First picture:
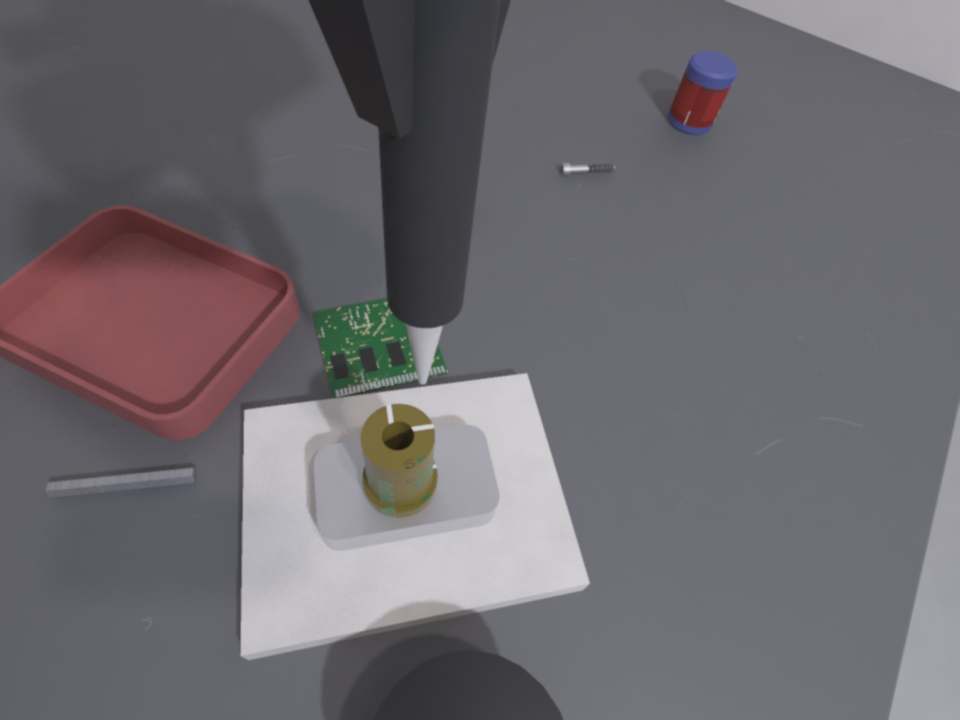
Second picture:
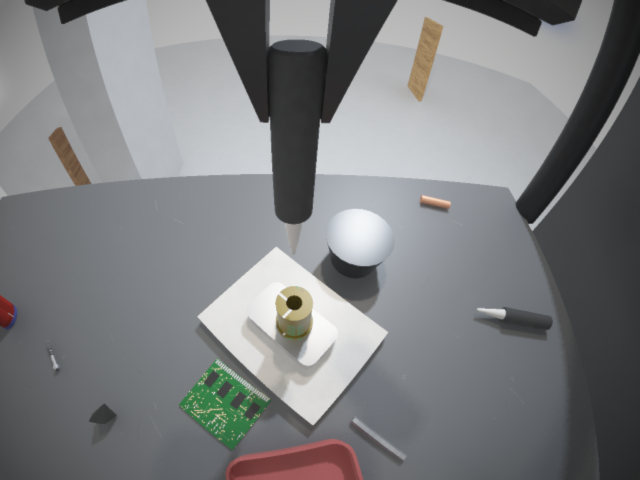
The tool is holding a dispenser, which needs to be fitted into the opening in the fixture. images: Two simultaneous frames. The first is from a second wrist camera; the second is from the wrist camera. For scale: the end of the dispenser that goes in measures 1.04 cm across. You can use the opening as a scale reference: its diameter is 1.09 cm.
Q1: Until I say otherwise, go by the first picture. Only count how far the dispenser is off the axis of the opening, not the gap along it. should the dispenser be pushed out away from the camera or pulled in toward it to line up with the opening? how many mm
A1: pushed out away from the camera, 6.0 mm

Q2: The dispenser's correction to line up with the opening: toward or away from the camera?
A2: Away

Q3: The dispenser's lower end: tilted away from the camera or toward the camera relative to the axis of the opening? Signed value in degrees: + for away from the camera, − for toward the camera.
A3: 0
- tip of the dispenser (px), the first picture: [422, 380]
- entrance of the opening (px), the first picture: [398, 435]
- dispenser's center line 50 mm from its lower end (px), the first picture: [427, 247]
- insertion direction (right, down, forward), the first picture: [-0.09, 0.56, 0.83]
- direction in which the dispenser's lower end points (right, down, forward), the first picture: [-0.10, 0.55, 0.83]
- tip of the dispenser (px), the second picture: [293, 253]
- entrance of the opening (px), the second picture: [294, 302]
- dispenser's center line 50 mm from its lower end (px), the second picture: [293, 183]
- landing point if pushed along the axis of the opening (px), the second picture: [293, 289]
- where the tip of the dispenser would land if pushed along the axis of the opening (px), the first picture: [421, 451]
